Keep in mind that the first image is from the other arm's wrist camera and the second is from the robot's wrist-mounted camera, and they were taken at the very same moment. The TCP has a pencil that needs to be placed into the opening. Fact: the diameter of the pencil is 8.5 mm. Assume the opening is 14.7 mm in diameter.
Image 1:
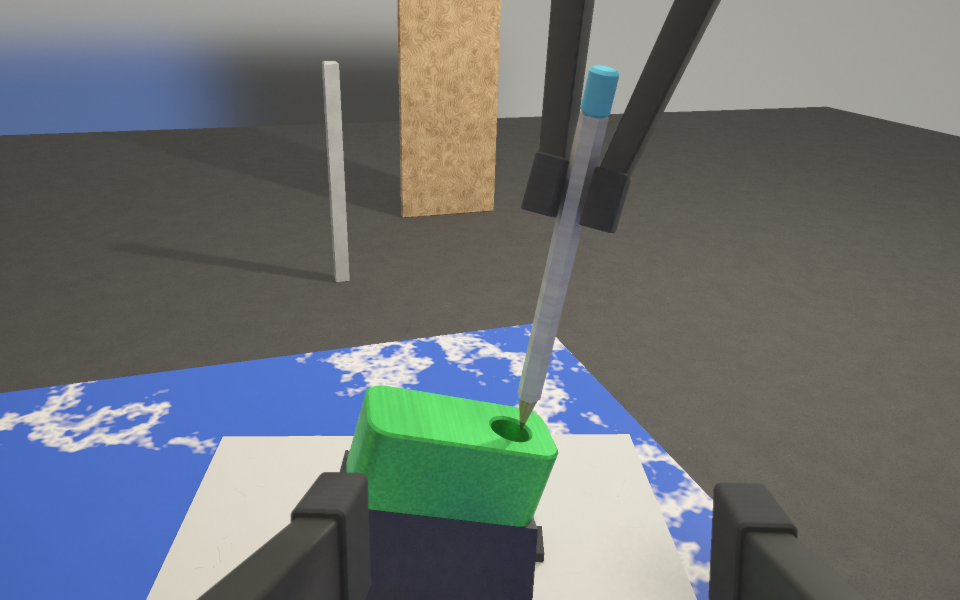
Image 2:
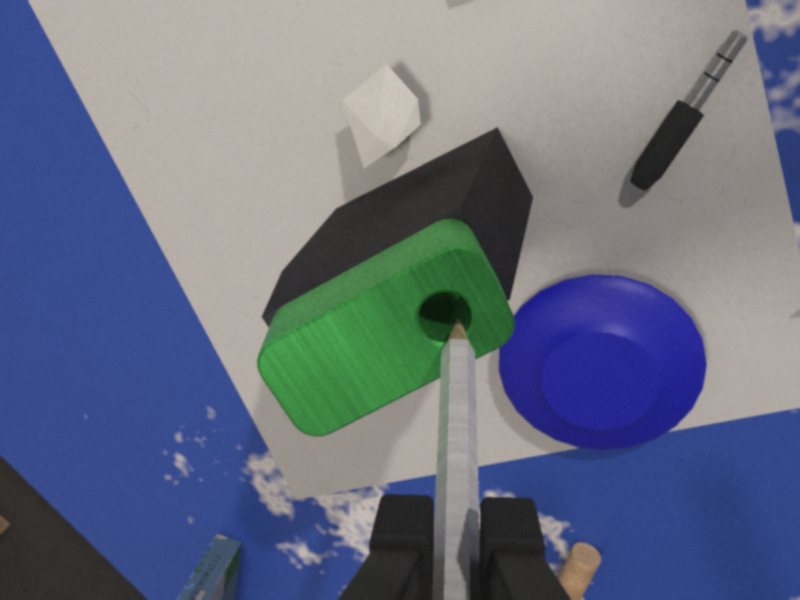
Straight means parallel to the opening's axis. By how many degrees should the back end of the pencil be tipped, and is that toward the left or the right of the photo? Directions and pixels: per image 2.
7°, toward the right.
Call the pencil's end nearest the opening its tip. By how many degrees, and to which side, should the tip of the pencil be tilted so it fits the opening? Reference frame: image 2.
7° to the left
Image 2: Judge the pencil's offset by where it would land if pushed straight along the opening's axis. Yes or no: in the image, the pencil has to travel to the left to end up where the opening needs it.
Yes
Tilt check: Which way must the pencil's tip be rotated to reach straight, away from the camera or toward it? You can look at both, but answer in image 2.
The tip must be rotated 10° away from the camera.
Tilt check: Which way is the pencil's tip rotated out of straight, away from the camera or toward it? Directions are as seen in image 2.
The tip is rotated 10° toward the camera.
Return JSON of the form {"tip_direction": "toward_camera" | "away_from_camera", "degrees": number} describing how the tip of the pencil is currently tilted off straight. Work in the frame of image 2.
{"tip_direction": "toward_camera", "degrees": 10}
